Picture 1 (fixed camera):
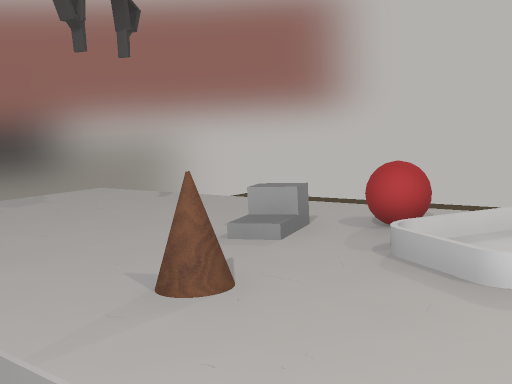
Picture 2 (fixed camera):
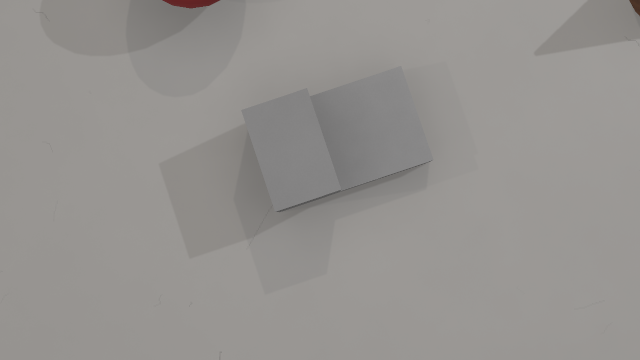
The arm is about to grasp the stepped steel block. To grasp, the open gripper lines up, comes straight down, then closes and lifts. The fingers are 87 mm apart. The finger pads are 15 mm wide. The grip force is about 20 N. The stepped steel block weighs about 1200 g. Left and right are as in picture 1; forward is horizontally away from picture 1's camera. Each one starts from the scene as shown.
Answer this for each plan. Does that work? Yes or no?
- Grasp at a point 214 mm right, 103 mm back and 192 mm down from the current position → Yes
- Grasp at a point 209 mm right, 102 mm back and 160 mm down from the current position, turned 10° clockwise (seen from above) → No
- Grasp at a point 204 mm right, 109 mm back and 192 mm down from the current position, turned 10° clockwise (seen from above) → Yes
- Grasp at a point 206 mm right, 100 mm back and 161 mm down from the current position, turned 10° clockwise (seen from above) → No
